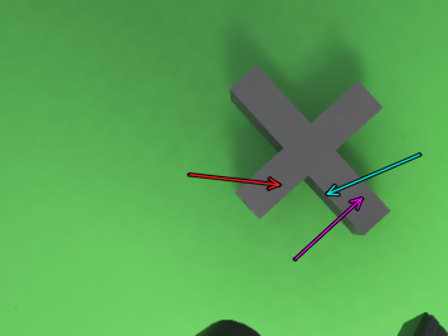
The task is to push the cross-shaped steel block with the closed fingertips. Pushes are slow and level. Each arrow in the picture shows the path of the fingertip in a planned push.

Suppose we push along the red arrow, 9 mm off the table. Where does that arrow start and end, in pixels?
From (189, 174) to (279, 184)

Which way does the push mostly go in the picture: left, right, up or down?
right

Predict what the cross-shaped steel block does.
It slides, and turns counterclockwise by about 25° (seen from above).
